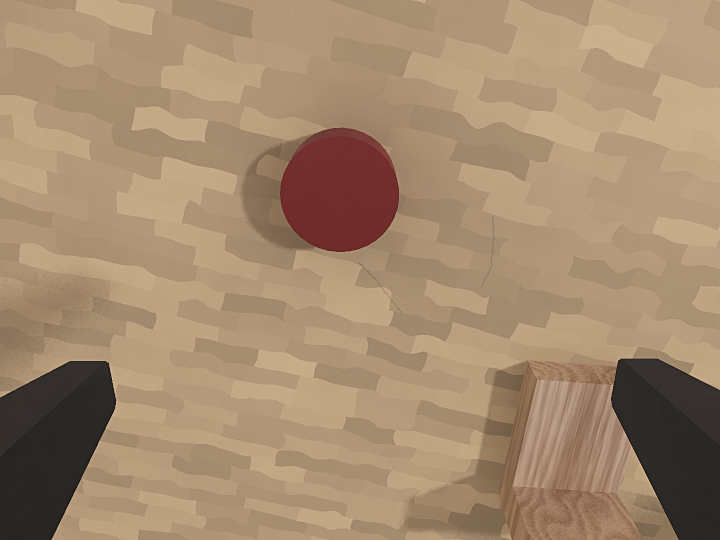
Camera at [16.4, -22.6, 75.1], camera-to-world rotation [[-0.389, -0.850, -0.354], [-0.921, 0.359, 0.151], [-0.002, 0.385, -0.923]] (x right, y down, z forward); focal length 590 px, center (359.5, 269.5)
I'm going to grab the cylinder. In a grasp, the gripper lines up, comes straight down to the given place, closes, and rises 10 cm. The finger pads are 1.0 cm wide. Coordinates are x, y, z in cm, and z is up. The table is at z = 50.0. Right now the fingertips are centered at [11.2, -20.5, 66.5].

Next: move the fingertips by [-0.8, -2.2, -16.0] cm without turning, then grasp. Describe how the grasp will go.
A finger hits the cylinder on the way in.
